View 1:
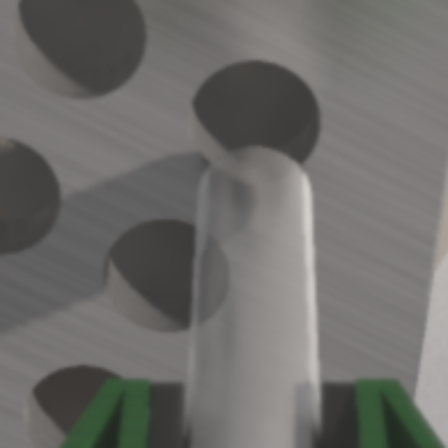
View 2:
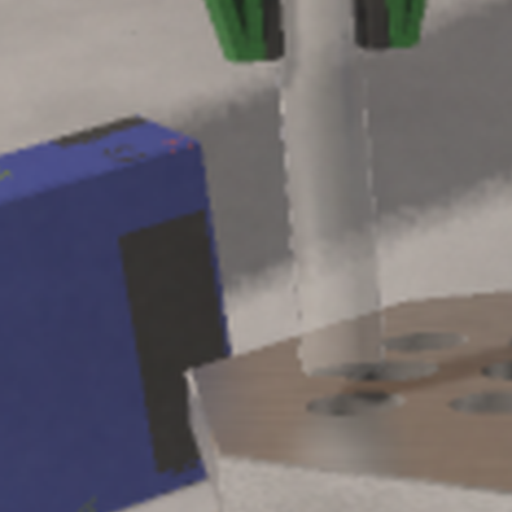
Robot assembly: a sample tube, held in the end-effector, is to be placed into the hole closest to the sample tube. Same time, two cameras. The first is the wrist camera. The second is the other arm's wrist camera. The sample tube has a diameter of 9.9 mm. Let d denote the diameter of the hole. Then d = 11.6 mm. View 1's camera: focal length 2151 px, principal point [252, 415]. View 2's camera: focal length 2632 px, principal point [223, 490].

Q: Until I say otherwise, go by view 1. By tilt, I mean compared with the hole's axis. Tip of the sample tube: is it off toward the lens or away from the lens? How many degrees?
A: Toward the lens, 3°
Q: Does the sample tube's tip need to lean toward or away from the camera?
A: It needs to lean away from the camera.
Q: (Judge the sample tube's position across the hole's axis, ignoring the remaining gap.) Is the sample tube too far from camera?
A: Yes
